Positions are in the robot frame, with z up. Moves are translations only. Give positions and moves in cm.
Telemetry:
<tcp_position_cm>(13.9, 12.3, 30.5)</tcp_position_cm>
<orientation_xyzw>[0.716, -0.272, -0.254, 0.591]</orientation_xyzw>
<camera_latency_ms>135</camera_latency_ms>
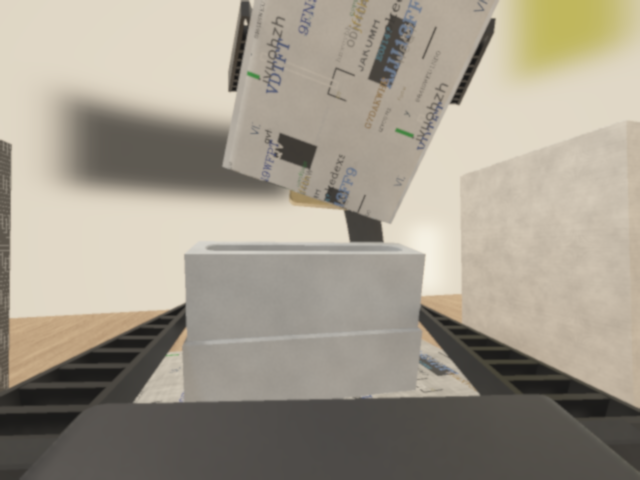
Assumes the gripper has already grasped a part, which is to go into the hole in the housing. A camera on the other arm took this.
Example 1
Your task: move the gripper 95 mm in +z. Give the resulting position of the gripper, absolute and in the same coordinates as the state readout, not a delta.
(13.9, 12.3, 40.0)
